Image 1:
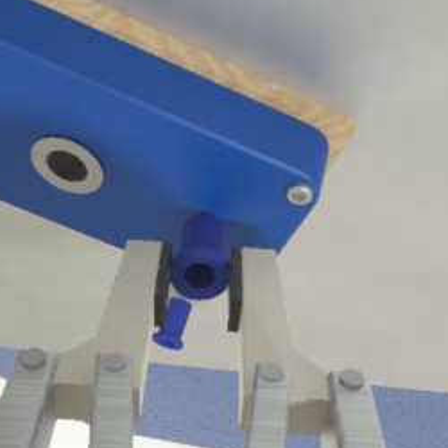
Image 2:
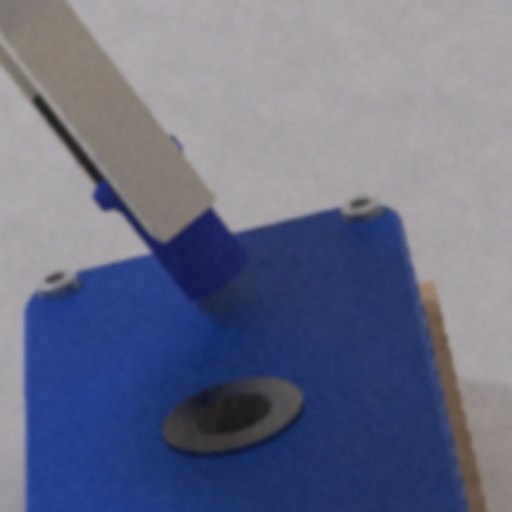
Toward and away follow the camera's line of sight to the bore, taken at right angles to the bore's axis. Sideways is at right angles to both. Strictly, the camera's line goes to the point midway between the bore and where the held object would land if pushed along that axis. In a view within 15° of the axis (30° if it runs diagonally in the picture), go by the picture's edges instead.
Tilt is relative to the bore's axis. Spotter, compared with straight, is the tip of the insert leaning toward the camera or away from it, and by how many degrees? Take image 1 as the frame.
Away from the camera, 22°
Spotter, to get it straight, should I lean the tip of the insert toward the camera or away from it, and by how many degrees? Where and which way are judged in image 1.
Toward the camera, 22°
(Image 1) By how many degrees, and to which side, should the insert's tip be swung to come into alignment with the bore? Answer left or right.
5 degrees, right
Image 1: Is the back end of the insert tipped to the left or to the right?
right
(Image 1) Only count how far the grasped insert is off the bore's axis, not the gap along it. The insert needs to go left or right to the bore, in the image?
Left
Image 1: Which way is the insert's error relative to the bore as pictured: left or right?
Right
